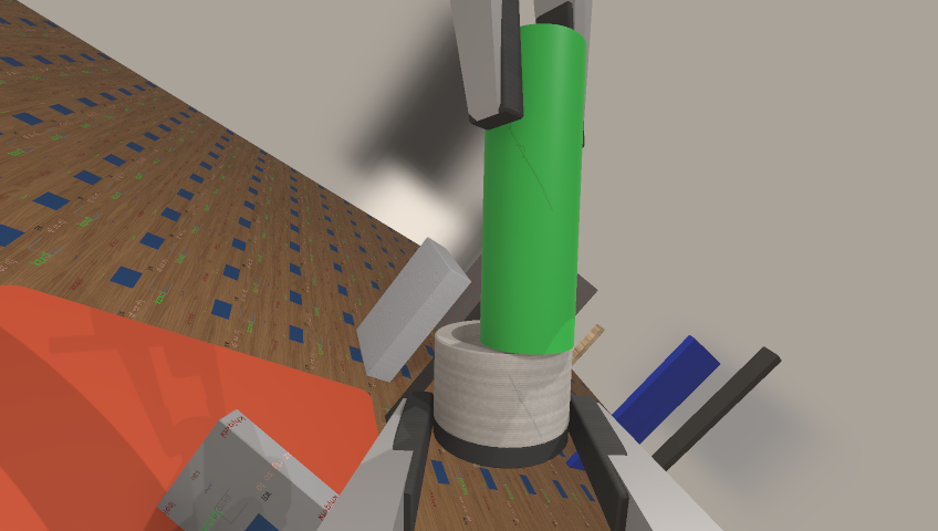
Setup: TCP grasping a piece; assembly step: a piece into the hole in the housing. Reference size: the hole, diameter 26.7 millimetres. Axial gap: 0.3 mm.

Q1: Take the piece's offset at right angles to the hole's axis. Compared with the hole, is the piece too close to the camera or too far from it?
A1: Too close
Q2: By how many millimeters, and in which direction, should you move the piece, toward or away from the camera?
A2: 7.1 mm away from the camera
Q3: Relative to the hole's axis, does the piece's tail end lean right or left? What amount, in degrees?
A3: 0°
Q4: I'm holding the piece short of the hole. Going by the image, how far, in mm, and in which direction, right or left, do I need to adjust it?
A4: 5.8 mm, left
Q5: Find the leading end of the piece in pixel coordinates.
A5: x=526, y=341
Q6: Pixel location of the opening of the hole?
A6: x=502, y=333
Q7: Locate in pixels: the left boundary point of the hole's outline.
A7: x=452, y=331
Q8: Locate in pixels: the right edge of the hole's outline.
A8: x=555, y=336
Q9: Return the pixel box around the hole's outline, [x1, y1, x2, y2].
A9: [451, 322, 555, 348]
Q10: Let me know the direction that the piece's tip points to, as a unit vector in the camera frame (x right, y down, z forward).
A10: [-0.02, 1.00, 0.07]
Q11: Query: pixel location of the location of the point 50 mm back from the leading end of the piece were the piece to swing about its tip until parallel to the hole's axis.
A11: x=535, y=124
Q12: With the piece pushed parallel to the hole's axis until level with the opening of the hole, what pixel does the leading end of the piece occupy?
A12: x=526, y=342
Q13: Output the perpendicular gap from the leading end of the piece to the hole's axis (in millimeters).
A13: 9.1 mm
